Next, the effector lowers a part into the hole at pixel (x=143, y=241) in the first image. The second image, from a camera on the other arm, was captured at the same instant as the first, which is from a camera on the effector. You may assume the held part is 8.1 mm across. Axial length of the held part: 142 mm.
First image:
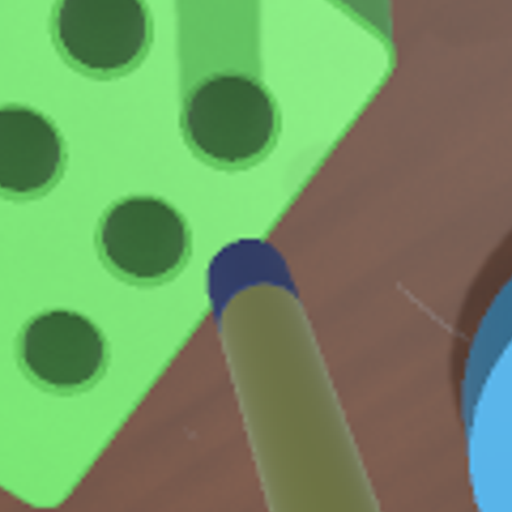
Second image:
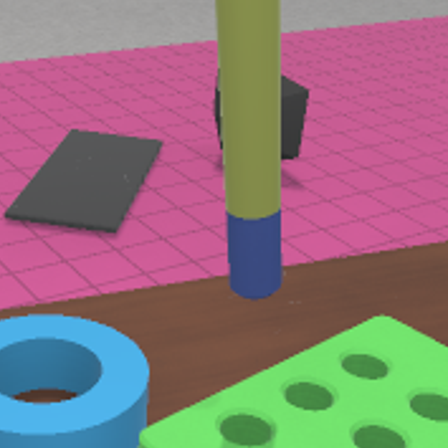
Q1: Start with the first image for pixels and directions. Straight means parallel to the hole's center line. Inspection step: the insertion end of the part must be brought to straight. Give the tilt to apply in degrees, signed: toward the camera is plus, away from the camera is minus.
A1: 6°

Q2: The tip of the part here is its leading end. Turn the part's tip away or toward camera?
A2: toward

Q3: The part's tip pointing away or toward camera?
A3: away

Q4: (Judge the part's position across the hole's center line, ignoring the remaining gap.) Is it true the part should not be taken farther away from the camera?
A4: No

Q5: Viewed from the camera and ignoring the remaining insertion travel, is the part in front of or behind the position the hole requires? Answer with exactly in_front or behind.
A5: in_front

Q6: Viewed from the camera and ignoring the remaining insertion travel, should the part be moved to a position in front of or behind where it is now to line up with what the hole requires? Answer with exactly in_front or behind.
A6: behind

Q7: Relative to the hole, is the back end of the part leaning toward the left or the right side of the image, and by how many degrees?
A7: Toward the right side, 7 degrees

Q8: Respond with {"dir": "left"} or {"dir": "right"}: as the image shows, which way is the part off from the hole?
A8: {"dir": "right"}

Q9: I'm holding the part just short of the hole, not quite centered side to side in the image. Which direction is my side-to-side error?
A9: Rightward.

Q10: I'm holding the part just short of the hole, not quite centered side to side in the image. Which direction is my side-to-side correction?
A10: Leftward.
